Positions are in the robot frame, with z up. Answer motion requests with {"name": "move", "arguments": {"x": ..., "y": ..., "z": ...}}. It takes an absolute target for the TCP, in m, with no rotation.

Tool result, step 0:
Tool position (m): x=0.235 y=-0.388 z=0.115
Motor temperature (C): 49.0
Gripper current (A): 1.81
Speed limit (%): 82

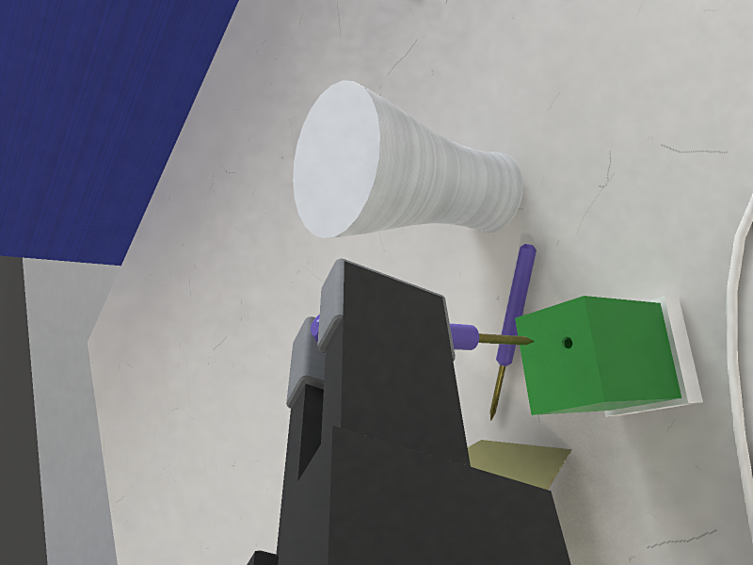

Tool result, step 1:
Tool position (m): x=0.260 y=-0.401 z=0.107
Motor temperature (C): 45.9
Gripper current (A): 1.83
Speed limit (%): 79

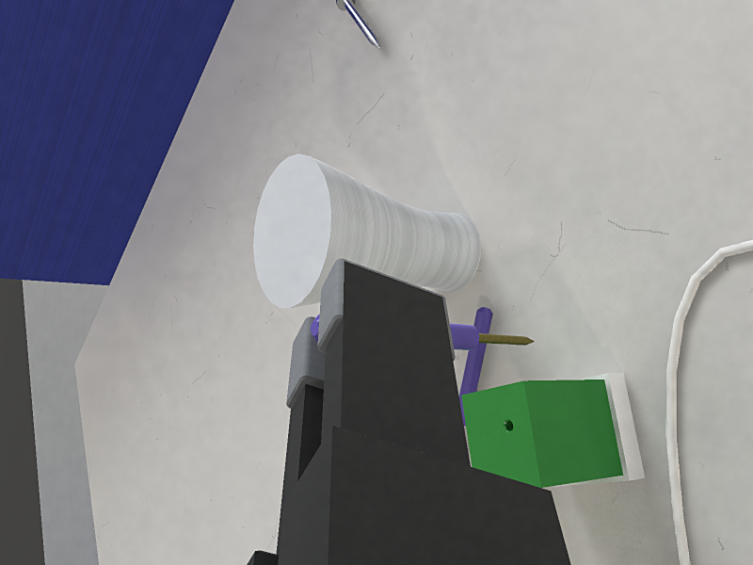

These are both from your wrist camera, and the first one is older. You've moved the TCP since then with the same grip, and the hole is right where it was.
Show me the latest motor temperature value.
45.9 C
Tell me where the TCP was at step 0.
x=0.235 y=-0.388 z=0.115
